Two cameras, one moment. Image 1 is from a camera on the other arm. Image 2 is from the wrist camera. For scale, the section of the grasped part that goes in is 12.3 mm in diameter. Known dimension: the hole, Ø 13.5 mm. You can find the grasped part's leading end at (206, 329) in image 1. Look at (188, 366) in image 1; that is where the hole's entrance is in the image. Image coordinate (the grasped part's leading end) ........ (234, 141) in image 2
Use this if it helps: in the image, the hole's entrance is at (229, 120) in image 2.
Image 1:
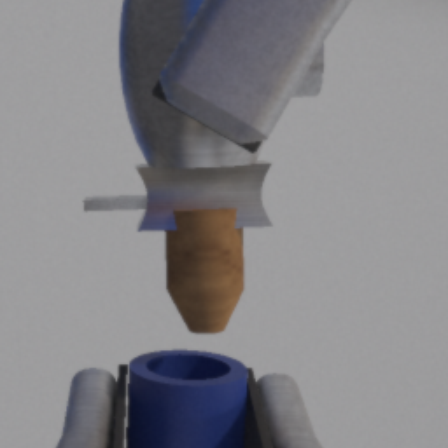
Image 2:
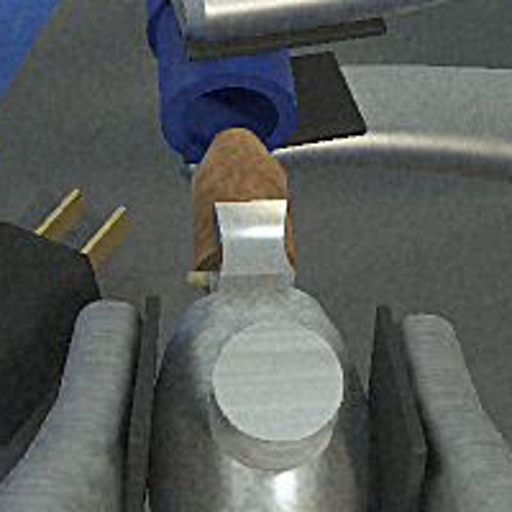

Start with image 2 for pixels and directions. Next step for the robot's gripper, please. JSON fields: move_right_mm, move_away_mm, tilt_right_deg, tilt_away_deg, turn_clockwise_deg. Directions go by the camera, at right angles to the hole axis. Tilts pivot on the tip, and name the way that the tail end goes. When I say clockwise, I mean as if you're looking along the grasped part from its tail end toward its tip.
{"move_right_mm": -0.4, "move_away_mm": 2.6, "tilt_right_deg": 1, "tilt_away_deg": -4, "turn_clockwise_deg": 0}
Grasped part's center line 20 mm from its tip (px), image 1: (203, 204)
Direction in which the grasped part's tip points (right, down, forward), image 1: [0.03, 1.00, 0.04]
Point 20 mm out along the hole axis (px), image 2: (241, 239)
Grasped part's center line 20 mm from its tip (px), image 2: (246, 274)
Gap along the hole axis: 6.1 mm
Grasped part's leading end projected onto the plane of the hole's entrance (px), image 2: (231, 107)
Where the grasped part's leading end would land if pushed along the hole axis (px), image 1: (205, 367)
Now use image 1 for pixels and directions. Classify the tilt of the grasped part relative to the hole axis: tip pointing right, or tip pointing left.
Right
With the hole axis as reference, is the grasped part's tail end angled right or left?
Left
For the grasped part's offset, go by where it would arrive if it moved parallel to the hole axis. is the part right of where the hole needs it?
yes
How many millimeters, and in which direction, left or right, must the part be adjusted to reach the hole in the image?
2.7 mm, left
